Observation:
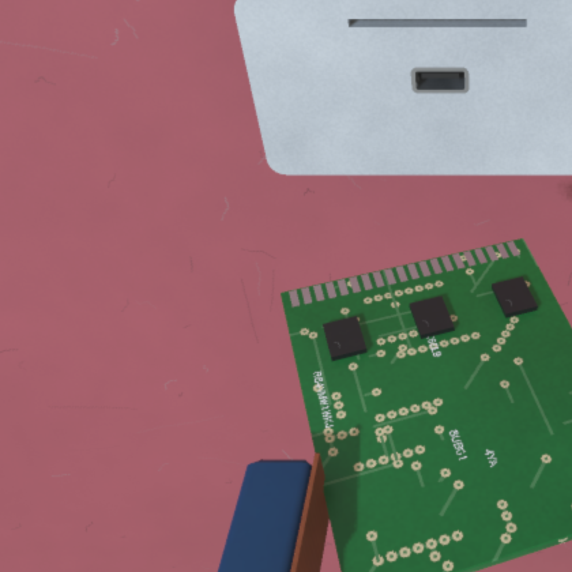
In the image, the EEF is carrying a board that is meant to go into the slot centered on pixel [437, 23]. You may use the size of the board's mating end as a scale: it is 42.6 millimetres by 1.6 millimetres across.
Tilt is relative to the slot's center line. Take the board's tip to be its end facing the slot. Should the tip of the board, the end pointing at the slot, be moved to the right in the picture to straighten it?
Yes

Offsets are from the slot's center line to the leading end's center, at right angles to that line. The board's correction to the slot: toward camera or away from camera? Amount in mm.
Toward camera, 9 mm.

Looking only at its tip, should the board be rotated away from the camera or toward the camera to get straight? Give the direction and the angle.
Away from the camera, 2°

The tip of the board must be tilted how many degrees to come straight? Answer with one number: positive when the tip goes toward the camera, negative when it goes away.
-2°

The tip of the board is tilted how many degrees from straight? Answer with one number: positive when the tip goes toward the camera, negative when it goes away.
+2°
